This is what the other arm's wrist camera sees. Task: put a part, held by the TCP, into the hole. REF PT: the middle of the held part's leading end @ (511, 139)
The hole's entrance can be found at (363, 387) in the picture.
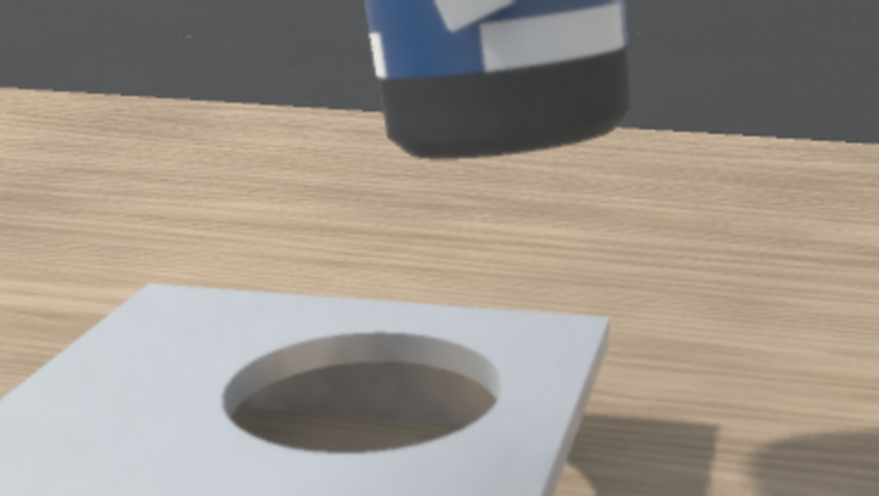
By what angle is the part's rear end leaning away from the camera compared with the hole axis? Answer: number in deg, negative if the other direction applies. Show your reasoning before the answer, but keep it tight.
If it were straight, the part would be seen about 75° from end-on
It's seen about 83° from end-on
Its rear end leans 83 - 75 = 8° away from the camera, so its lower end points towards the camera
Answer: 8
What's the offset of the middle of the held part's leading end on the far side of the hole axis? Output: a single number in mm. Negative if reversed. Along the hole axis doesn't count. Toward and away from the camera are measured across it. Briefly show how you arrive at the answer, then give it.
Lower end at (511, 139), hole at (363, 387)
Gap along the axis ≈ 27.5 mm
Pushed straight in, it lands at (514, 365)
Its miss has a component of 15.8 px away from the camera
Scale that way ≈ 3.51 px/mm
Offset = 15.8 / 3.51 = 4.5 mm
Answer: 4.5
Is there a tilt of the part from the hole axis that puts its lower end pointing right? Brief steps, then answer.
Lower end at (511, 139)
10 mm back along its center line: (500, 43)
If it were straight, that would be at (510, 44)
The difference has a component of 9.4 px left
At about 9.29 px/mm, that's 9.4 / 9.29 = 1.0 mm
Its rear end leans asin(1.0 / 10) = 6° that way, so its lower end points right
Answer: yes
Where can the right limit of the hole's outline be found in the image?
(501, 381)
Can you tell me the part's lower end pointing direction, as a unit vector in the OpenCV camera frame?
[0.12, 0.90, 0.43]
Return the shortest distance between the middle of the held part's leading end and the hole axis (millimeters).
18.9 mm
